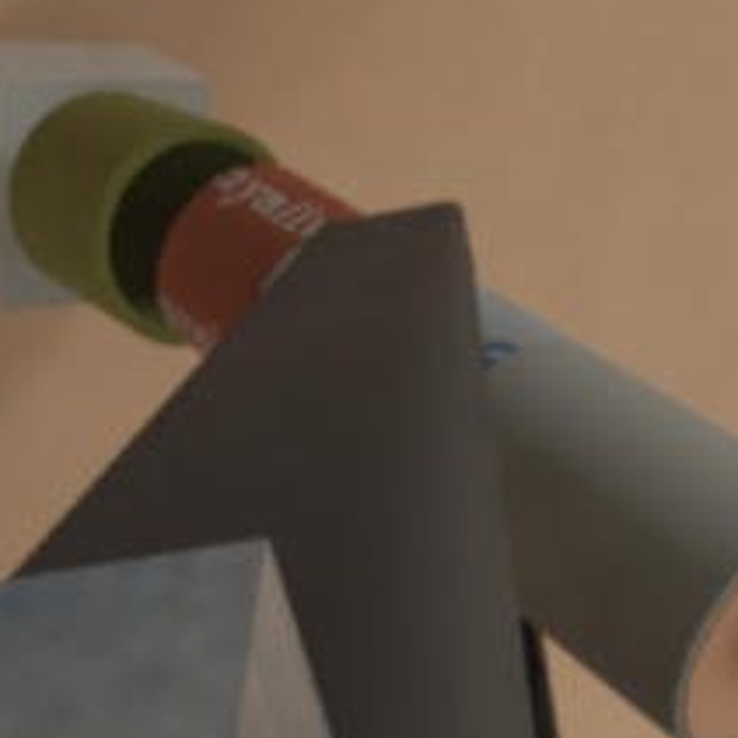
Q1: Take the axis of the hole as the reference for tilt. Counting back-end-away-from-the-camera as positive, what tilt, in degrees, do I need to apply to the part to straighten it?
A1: -7 degrees
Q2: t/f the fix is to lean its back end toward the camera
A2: true
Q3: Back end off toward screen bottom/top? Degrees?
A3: Toward screen bottom, 6°
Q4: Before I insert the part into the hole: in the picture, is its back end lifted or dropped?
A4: Dropped
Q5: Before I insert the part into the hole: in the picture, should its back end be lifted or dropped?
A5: Lifted
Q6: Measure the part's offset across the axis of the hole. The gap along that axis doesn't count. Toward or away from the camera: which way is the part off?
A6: Toward the camera
